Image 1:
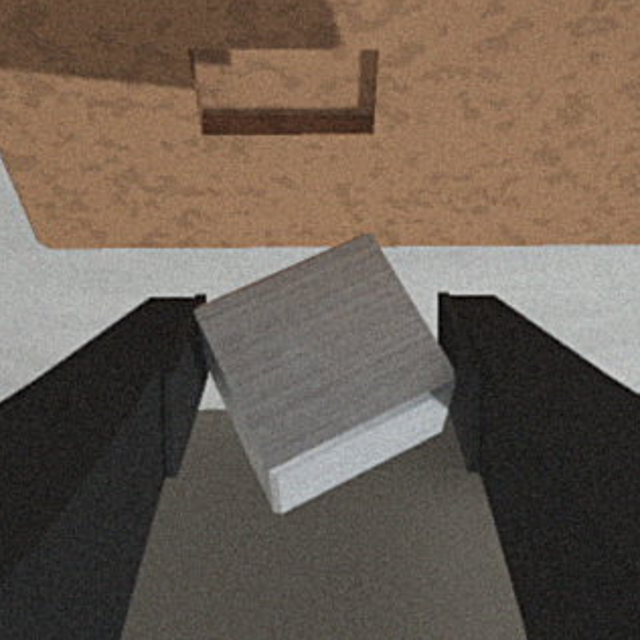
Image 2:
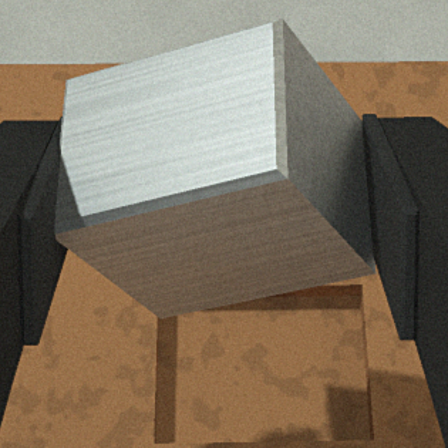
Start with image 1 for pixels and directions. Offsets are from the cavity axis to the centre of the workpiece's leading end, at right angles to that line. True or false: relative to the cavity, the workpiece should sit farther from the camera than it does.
False
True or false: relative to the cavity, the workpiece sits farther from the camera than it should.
True
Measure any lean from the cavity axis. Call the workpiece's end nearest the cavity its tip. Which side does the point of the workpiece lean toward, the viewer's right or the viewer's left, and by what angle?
The viewer's left, 26.4°
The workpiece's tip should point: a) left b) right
b
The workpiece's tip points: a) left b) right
a
